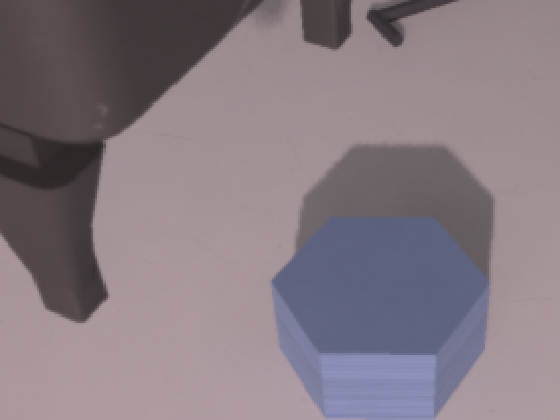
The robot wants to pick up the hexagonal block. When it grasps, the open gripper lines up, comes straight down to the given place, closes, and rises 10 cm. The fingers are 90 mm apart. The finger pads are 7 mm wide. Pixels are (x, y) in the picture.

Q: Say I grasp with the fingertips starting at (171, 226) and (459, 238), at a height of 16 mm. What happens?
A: A finger catches its edge, and pushes it aside.
